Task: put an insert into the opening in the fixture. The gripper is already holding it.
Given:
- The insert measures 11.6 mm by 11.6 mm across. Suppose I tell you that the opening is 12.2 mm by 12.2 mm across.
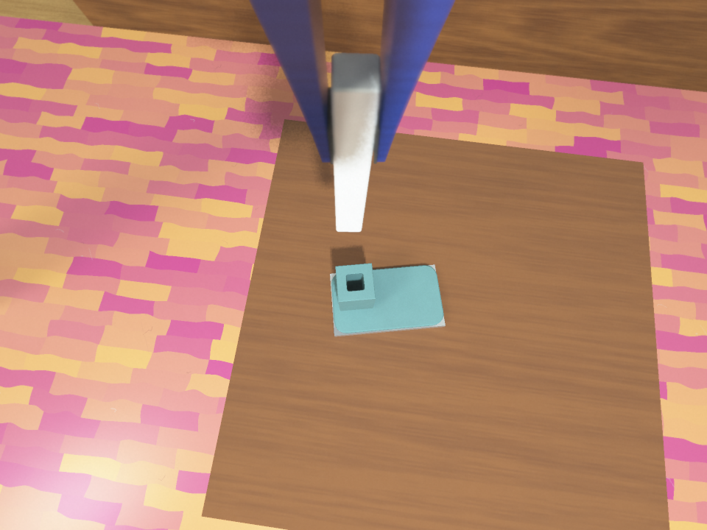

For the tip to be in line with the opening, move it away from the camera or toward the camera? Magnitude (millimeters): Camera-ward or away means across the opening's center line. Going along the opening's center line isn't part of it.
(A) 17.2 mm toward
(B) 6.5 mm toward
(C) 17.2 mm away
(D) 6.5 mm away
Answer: B
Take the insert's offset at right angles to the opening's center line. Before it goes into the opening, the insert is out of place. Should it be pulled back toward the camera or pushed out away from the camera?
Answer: Pulled back
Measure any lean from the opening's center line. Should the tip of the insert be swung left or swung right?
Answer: It should be swung right.
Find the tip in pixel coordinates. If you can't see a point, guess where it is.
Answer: [348, 220]
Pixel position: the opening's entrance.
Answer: [355, 282]
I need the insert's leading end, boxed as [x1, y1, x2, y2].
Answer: [337, 210, 360, 231]
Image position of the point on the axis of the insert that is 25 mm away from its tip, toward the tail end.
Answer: [350, 192]
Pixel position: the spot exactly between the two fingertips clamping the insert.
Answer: [353, 143]
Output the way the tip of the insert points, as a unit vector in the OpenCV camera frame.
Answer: [-0.03, 0.31, 0.95]
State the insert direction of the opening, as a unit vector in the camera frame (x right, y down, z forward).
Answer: [0.00, 0.31, 0.95]
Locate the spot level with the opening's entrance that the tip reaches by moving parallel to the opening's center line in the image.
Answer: [351, 273]
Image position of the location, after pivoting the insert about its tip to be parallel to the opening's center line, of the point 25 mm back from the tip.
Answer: [347, 192]
